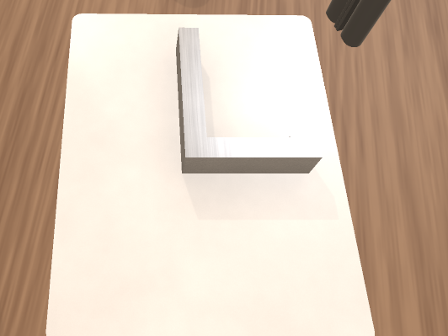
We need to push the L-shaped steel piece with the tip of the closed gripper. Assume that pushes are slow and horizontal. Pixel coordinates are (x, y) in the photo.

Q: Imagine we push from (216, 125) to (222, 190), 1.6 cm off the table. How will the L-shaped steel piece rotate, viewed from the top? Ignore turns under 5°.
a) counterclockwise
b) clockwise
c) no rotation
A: c

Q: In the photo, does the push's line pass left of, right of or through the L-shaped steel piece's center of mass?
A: Through it

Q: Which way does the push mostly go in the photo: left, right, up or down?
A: down
